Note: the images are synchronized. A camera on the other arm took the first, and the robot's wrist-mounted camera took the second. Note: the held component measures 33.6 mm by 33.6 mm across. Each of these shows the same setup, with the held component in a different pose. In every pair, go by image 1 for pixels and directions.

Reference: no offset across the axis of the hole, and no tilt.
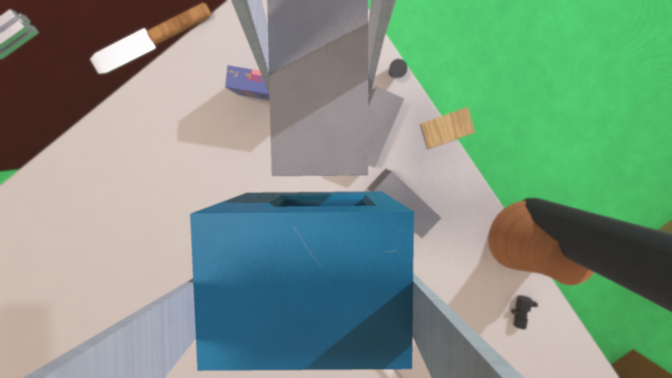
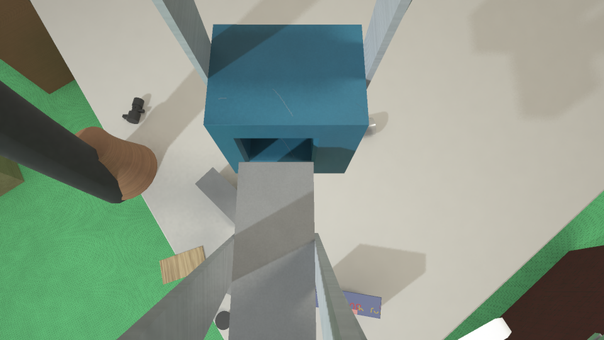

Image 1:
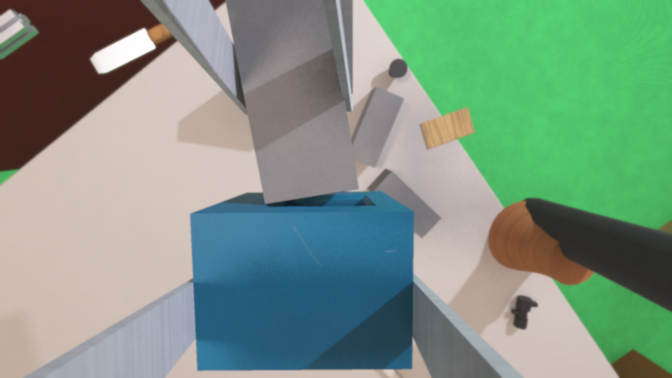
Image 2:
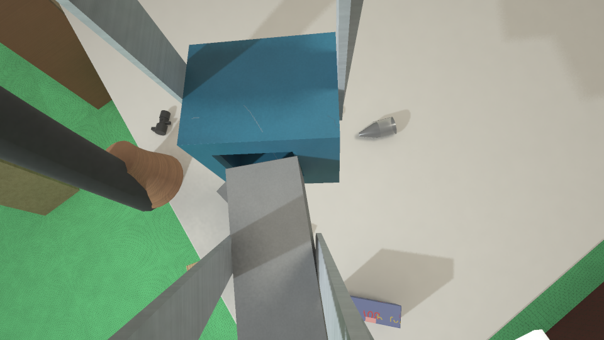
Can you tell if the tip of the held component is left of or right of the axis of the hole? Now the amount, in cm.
left, 0.27 cm
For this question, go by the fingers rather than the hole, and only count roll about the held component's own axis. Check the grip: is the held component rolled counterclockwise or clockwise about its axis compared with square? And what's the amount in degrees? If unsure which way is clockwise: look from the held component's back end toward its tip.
counterclockwise, 6 degrees
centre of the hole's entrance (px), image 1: (321, 199)
